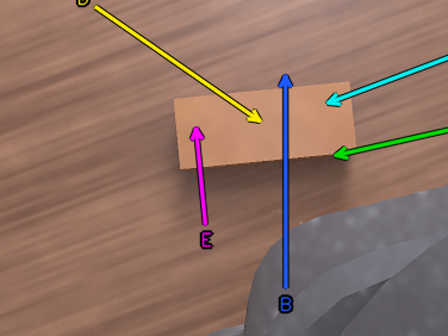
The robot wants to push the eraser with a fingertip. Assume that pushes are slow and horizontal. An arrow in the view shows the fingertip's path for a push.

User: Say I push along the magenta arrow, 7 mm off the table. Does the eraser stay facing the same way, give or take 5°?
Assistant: No
